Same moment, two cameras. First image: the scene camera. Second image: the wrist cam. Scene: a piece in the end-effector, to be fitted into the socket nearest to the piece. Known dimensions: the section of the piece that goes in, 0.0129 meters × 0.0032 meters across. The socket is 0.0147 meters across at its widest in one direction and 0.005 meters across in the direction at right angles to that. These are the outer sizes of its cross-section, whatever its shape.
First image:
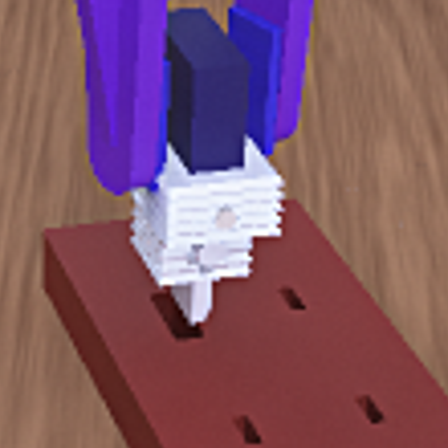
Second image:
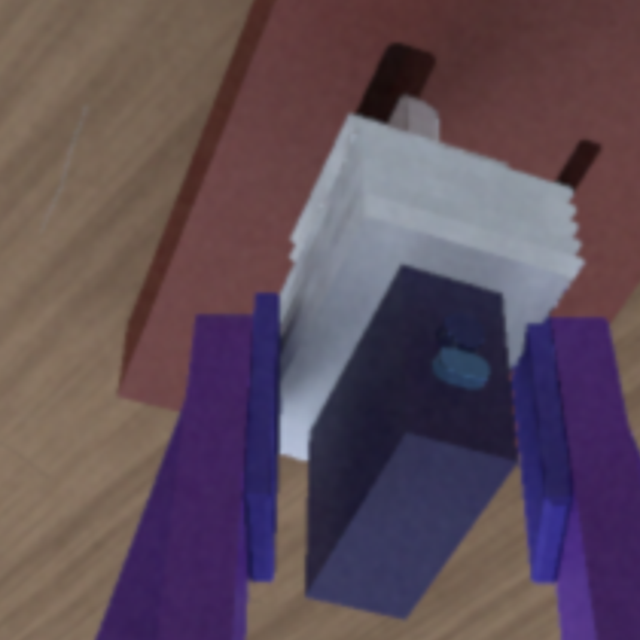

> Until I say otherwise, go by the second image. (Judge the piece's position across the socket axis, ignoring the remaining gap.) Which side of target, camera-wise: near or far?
Far.
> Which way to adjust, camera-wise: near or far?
Near.
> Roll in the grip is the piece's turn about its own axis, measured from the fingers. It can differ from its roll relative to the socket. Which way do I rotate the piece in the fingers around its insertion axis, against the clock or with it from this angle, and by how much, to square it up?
Against the clock, 20°
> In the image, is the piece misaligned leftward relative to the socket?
No
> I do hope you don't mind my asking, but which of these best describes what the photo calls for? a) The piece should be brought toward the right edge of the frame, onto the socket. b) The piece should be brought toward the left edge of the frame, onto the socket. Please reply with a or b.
b
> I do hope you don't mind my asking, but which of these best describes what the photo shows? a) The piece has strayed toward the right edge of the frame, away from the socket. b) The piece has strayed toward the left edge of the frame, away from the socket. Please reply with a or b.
a
